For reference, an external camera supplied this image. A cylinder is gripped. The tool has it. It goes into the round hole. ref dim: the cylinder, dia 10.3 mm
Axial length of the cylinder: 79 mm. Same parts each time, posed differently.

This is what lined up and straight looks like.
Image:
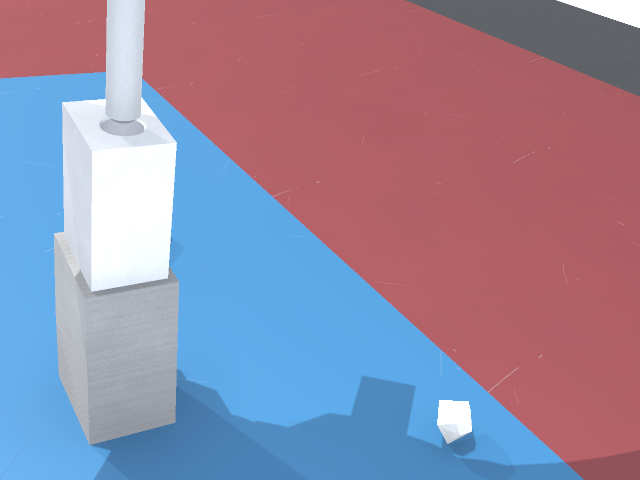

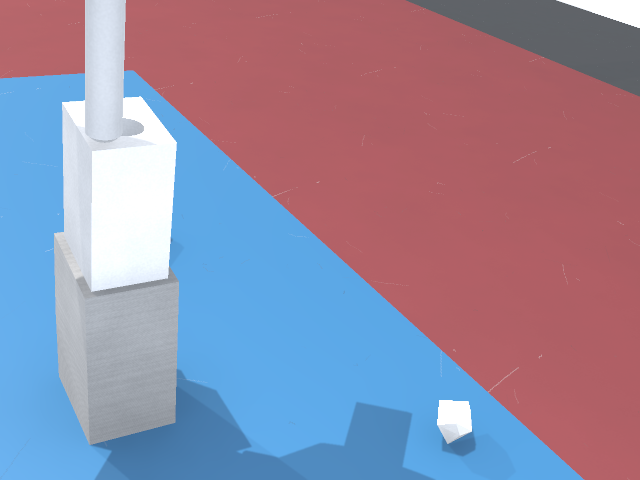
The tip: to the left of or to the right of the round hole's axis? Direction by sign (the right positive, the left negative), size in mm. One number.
-5
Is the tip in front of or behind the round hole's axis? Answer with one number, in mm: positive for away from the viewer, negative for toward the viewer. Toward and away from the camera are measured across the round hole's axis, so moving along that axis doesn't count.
-14
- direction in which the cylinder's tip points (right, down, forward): [-0.15, 0.83, 0.54]

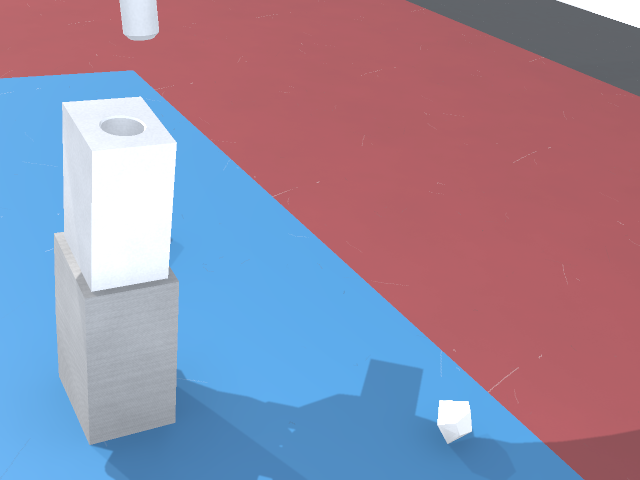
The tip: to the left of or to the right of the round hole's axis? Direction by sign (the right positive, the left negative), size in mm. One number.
5
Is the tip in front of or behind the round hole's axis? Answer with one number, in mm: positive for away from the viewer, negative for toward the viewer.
5
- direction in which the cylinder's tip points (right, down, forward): [0.02, 0.90, 0.44]

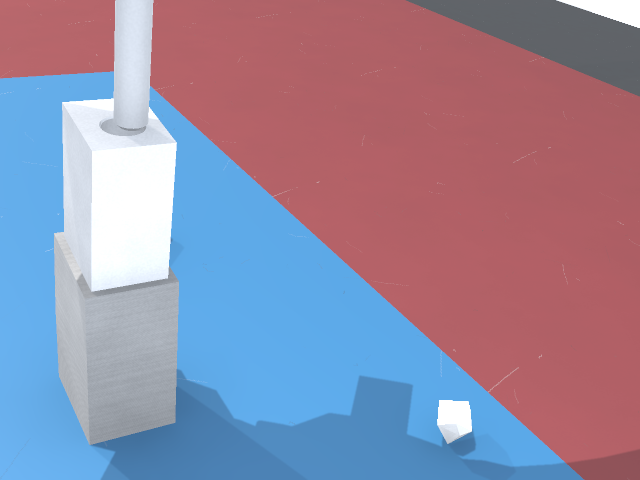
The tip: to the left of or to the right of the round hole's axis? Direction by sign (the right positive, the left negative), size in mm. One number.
2
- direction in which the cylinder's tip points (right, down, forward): [-0.15, 0.83, 0.54]

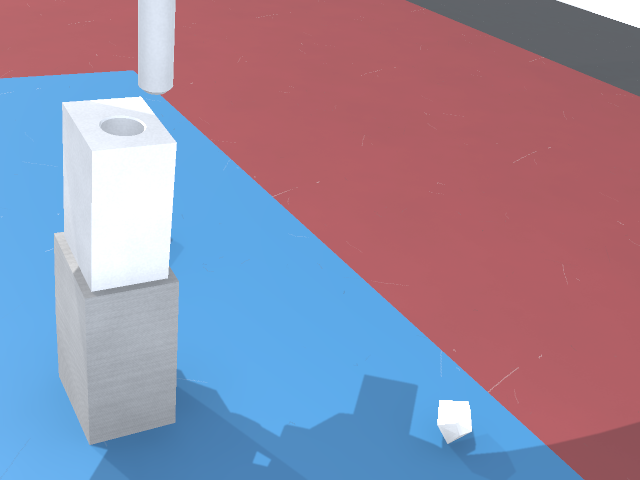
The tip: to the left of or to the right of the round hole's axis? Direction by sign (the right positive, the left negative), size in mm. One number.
9
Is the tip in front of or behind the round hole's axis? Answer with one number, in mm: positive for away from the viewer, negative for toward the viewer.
3
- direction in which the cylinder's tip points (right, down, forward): [-0.13, 0.79, 0.60]

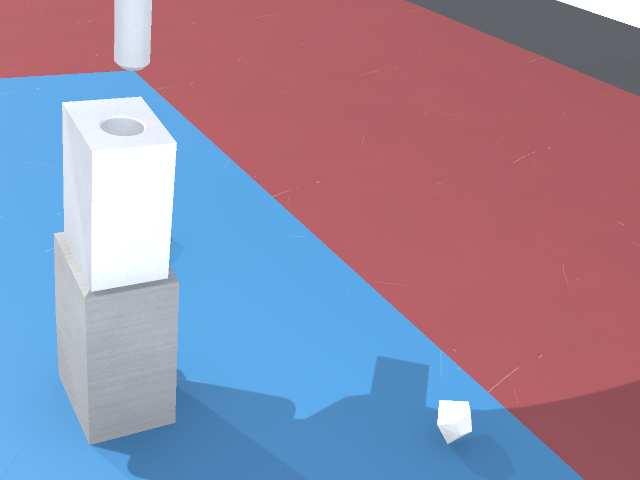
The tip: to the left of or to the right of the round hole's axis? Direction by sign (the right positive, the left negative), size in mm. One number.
2
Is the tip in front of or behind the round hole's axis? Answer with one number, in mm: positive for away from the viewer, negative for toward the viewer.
4
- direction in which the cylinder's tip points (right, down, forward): [-0.14, 0.82, 0.55]

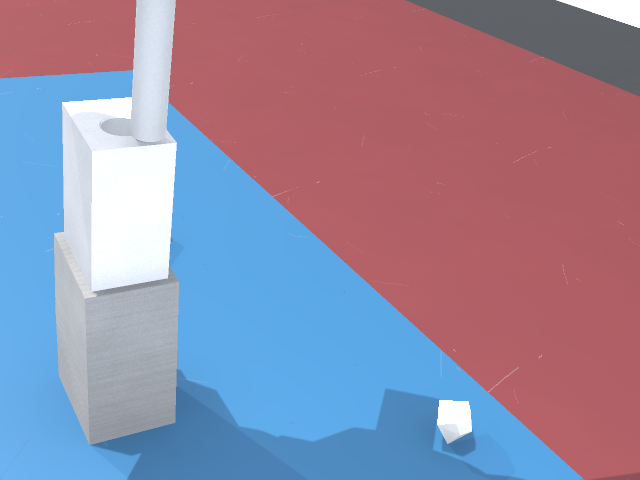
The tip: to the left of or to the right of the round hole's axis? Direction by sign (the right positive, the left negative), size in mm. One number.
7
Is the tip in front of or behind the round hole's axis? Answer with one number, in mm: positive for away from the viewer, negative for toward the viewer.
-8
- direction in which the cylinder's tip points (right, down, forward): [-0.16, 0.83, 0.54]

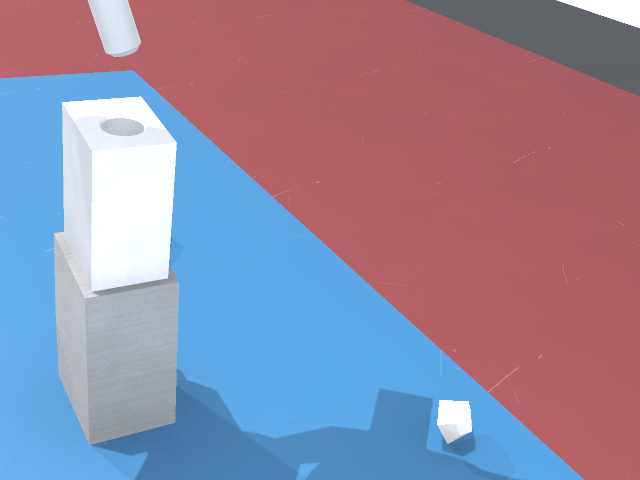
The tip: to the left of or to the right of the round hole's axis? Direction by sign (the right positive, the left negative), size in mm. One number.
0
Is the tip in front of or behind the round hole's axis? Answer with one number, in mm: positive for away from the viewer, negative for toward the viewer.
-4
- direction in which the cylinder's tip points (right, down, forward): [0.19, 0.83, 0.52]
